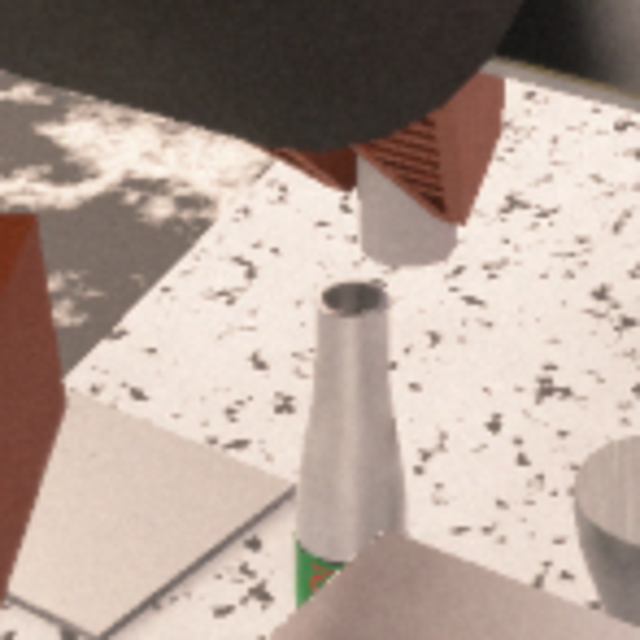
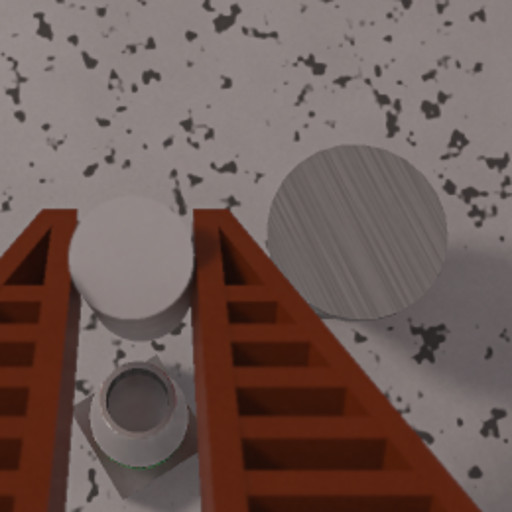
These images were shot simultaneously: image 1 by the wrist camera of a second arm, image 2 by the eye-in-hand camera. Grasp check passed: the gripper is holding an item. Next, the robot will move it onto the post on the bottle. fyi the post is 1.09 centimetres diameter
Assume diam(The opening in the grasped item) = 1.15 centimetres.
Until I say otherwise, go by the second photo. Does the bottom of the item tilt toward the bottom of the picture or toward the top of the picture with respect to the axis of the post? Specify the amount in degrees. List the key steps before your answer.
Bottom at [141, 290]
20 mm back along its center line: [134, 269]
If it were straight, that would be at [140, 263]
The difference has a component of 5.5 px toward the bottom of the picture
At about 7.88 px/mm, that's 5.5 / 7.88 = 0.7 mm
Its upper end leans asin(0.7 / 20) = 2° that way, so its bottom points toward the top of the picture
Answer: 2 degrees up
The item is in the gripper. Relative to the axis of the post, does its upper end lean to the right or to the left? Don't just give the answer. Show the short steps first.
Bottom at [141, 290]
20 mm back along its center line: [134, 269]
If it were straight, that would be at [140, 263]
The difference has a component of 5.8 px to the left
At about 8.01 px/mm, that's 5.8 / 8.01 = 0.7 mm
Its upper end leans asin(0.7 / 20) = 2° that way, so its bottom points to the right
Answer: left
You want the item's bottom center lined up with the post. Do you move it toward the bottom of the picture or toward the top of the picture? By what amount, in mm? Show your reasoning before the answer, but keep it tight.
Bottom at [141, 290], post at [137, 400]
Gap along the axis ≈ 1.6 mm
Pushed straight on, it lands at [141, 292]
Its miss has a component of 107.6 px toward the top of the picture
Scale that way ≈ 7.06 px/mm
Offset = 107.6 / 7.06 = 15.2 mm
Answer: 15.2 mm down
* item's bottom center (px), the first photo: [409, 245]
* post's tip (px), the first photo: [352, 297]
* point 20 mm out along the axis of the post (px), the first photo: [353, 175]
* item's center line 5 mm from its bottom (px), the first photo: [407, 215]
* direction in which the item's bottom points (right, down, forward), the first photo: [-0.01, 0.88, 0.48]
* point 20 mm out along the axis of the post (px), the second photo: [136, 388]
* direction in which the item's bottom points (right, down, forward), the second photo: [0.04, 0.21, 0.98]
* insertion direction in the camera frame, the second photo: [0.00, 0.25, 0.97]
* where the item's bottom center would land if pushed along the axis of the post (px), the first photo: [408, 254]
